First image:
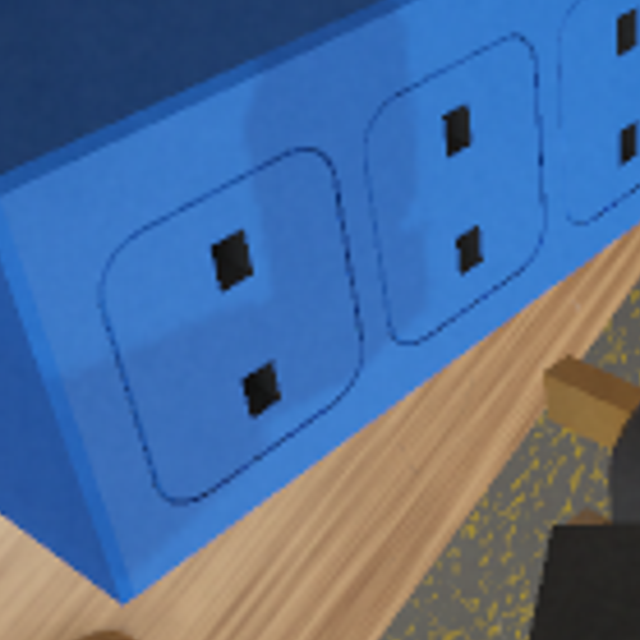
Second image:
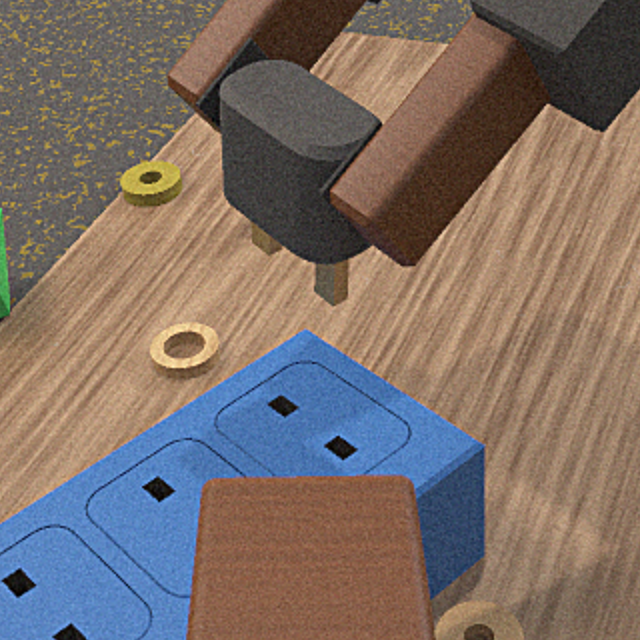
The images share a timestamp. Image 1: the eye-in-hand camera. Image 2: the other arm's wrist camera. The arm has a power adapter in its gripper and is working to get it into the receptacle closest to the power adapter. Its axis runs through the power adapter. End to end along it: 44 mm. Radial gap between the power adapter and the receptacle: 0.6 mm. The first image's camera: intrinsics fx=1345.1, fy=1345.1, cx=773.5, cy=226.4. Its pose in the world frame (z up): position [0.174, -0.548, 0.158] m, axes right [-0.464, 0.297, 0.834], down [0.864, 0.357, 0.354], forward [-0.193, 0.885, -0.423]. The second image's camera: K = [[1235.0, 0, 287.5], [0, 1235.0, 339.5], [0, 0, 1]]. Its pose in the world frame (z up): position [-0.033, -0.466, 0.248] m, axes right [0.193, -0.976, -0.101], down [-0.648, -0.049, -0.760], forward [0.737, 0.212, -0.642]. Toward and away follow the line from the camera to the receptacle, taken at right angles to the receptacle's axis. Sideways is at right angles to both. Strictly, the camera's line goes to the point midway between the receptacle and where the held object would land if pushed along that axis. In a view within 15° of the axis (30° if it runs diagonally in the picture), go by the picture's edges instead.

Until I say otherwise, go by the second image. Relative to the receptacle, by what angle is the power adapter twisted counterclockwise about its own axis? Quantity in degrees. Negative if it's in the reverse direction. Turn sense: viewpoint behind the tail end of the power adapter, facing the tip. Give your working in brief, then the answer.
Across its tip, its midline runs from (291, 275) to (305, 268)
Matched to the receptacle, that would run from (291, 275) to (305, 267)
So it's rolled about 2° clockwise
So: -2
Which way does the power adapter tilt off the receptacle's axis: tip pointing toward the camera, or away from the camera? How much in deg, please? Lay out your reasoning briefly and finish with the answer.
If it were straight, the power adapter would be seen about 53° from end-on
It's seen about 50° from end-on
Its tail end leans 53 - 50 = 3° toward the camera, so its tip points away from the camera
So: Away, 3 deg
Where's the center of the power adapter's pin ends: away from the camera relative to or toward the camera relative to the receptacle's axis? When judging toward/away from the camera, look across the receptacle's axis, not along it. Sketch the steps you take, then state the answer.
The second image: tip at (298, 271), receptacle at (311, 426)
The first image: tip at (564, 462), receptacle at (247, 327)
Let g be the gap along the axis, d the offset away from the second image's camera, and s the offset to the right in the second image
s ≈ 1.4 mm
In the second image it looks 34.2 mm out along the axis: 0.72 g + 0.7 d = 34.2
In the first image it looks -4.5 mm across the axis (down is positive): 0.95 d + 0.32 s = -4.5
Solving: g = 52.6 mm, d = -5.2 mm
So: Toward
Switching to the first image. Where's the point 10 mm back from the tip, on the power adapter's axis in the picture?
(631, 496)
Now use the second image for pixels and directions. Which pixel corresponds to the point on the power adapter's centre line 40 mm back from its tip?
(300, 118)
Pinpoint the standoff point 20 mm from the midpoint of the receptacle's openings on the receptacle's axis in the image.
(303, 367)
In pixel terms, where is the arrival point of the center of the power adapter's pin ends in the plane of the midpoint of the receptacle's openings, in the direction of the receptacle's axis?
(318, 440)
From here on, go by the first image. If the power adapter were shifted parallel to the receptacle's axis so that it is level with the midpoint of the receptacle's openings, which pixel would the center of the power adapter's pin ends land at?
(253, 289)
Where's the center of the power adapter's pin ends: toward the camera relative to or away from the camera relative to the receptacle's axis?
Toward
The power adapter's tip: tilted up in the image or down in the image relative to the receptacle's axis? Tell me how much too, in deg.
Down, 2 deg
